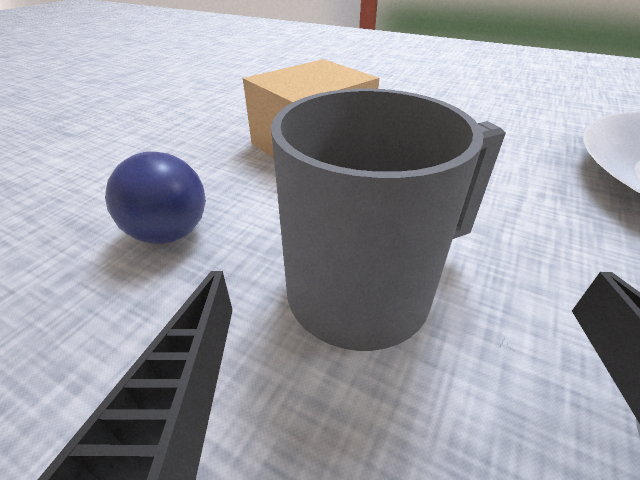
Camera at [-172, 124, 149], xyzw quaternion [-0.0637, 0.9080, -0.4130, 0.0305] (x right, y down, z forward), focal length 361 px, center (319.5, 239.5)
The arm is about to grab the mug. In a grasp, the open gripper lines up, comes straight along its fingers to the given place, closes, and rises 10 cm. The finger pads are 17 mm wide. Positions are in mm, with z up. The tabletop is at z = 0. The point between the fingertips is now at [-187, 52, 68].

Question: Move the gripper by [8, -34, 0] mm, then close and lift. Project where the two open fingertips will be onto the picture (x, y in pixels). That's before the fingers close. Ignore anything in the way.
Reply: [237, 219] and [524, 219]

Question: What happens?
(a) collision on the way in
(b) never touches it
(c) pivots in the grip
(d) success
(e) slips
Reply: e

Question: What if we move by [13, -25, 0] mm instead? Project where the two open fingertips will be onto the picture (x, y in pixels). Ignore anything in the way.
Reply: [216, 232] and [515, 232]

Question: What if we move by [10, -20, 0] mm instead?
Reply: [219, 243] and [528, 243]
